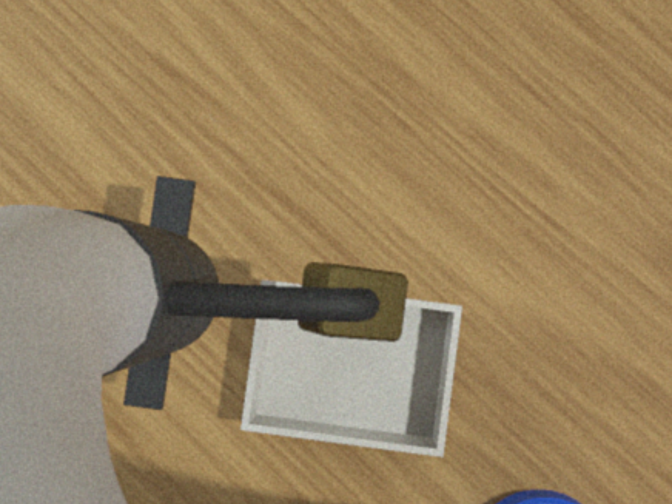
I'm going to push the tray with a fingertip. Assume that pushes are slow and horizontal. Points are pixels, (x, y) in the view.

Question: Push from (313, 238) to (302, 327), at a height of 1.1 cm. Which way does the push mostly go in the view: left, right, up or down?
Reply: down

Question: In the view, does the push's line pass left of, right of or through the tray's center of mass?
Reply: Left of it

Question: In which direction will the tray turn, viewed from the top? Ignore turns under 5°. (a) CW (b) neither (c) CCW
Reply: c
